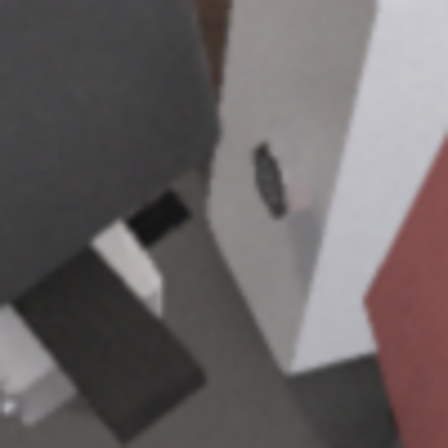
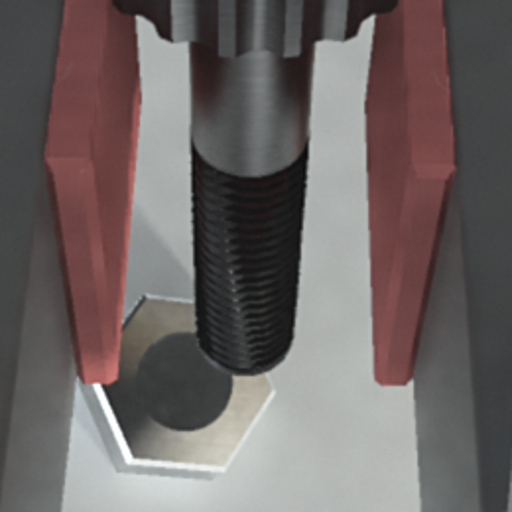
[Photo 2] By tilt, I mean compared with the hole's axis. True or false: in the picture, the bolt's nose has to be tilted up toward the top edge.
True
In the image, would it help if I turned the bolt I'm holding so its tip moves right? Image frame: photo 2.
No
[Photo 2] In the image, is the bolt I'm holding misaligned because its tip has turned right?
Yes
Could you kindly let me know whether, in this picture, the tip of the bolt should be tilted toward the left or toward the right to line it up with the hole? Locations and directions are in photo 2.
The tip should be tilted toward the left.
